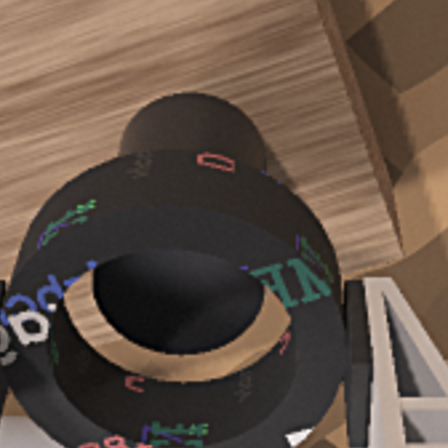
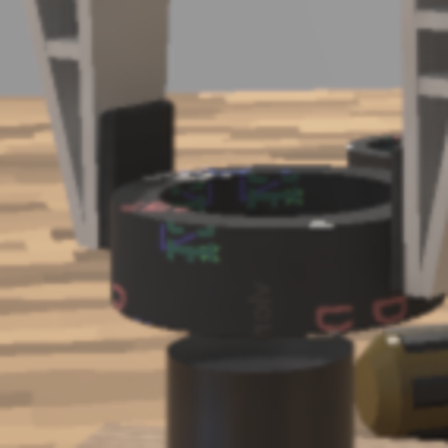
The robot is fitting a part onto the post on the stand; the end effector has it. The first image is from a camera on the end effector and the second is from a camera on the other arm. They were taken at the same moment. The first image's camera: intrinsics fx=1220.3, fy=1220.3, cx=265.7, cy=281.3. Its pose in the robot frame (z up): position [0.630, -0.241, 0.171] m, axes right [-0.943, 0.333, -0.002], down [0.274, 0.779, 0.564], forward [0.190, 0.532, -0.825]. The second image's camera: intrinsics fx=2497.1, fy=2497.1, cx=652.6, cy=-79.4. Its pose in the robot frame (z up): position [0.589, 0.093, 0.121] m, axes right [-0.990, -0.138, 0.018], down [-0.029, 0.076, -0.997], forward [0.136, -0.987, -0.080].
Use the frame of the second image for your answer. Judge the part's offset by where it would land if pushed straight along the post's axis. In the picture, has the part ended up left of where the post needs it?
No

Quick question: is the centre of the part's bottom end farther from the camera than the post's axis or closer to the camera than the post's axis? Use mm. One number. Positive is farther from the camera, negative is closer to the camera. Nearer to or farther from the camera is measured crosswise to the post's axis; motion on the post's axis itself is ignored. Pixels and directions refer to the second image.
+2.0

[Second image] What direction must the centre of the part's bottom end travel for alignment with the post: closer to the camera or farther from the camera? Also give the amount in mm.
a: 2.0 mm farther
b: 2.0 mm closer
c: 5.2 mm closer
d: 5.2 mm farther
b
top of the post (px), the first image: [178, 286]
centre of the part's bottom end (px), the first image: [179, 291]
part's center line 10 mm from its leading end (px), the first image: [173, 344]
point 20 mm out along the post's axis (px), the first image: [166, 395]
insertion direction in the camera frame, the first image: [0.00, -0.56, 0.83]
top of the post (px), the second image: [261, 347]
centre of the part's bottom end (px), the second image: [281, 298]
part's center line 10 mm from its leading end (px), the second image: [281, 208]
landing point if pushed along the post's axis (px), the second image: [280, 342]
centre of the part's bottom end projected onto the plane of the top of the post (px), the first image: [182, 266]
